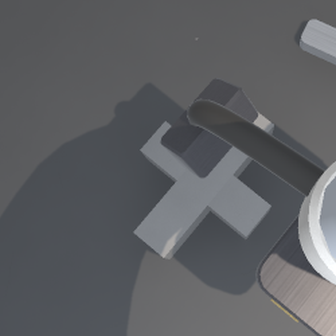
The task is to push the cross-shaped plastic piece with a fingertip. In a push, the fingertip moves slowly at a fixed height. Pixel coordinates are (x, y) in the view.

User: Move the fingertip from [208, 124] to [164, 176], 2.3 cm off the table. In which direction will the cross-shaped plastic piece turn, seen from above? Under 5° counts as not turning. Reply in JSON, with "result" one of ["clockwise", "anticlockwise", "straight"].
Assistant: {"result": "anticlockwise"}
